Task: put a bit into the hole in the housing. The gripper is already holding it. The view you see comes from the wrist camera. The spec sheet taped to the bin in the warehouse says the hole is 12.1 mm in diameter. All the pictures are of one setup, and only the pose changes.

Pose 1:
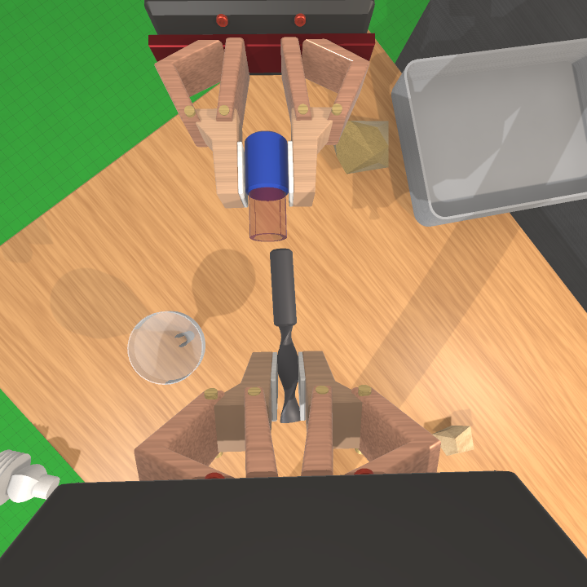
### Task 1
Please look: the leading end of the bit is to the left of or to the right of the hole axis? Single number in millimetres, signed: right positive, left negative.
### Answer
+6
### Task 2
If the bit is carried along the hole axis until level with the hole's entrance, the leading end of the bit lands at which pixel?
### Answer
[280, 237]
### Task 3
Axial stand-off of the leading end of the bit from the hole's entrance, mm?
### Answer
6 mm

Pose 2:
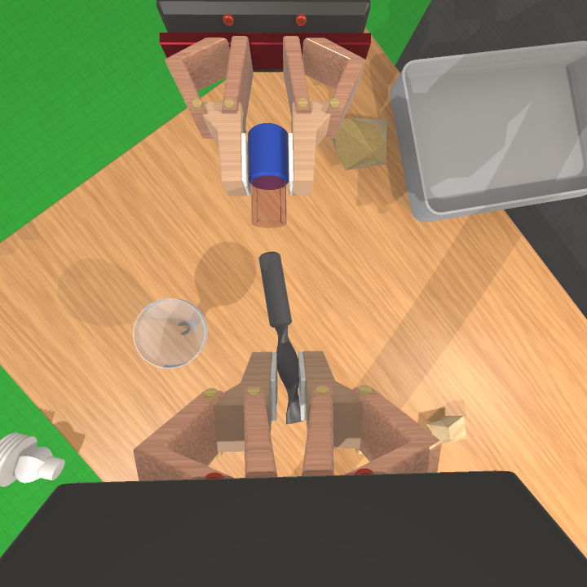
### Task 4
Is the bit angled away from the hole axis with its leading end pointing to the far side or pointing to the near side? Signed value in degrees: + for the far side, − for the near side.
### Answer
+7
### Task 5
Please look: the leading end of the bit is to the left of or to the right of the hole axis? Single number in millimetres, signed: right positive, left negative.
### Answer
0
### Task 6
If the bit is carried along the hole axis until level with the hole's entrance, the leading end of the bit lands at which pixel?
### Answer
[268, 222]
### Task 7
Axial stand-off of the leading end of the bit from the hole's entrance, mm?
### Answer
16 mm

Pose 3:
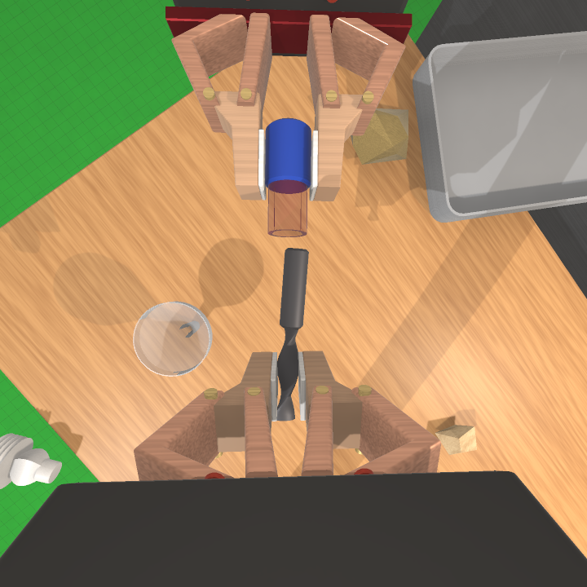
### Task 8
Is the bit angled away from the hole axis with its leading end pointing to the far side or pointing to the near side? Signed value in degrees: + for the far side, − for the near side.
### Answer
-6
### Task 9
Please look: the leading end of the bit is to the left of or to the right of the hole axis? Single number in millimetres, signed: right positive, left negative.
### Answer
+4
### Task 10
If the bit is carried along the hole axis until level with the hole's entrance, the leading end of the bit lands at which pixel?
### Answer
[297, 233]
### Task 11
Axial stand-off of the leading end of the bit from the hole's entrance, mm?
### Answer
7 mm
